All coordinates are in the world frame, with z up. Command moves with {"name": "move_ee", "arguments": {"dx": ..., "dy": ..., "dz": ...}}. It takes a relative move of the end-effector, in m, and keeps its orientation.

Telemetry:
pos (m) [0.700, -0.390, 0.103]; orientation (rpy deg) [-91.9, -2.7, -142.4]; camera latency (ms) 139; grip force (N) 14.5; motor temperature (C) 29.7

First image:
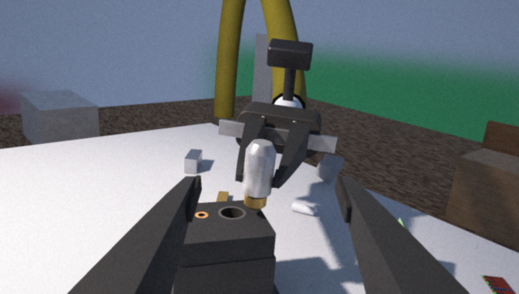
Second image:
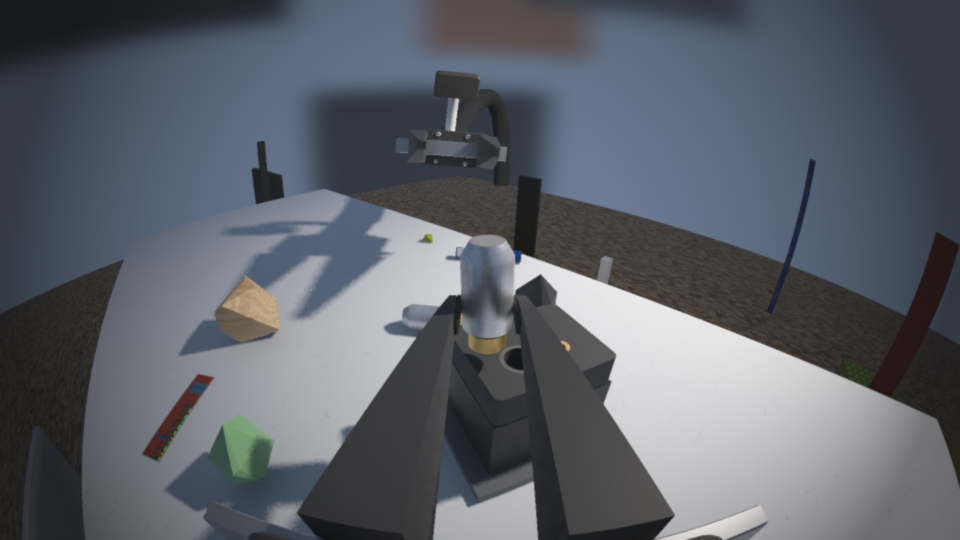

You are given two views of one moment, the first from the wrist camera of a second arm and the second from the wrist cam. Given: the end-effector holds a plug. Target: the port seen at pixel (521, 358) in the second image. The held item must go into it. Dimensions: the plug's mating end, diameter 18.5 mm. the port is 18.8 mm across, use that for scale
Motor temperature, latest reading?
29.7 C
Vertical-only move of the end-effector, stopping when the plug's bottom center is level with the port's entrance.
{"name": "move_ee", "arguments": {"dx": 0.000, "dy": 0.000, "dz": -0.008}}
